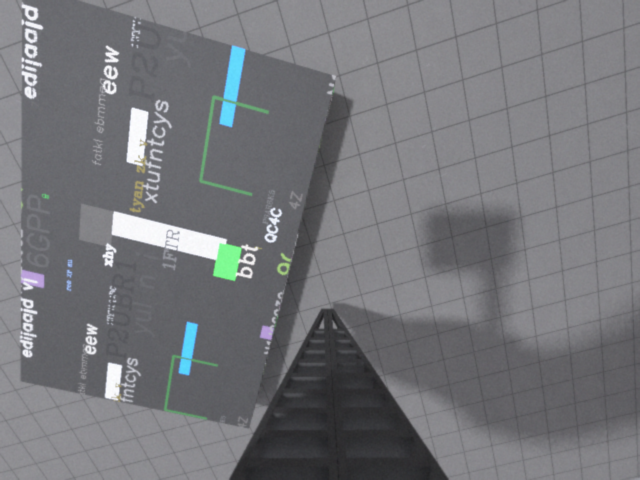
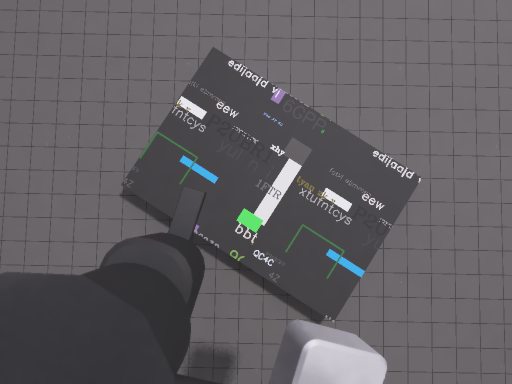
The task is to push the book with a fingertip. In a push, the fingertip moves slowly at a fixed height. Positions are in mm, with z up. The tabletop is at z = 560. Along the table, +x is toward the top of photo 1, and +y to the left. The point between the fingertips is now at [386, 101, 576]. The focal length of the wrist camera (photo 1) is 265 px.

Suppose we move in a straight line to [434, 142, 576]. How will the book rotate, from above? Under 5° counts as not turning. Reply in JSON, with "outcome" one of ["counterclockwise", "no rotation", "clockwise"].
{"outcome": "counterclockwise"}

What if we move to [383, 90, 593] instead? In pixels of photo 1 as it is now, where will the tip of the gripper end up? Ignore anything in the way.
[348, 331]
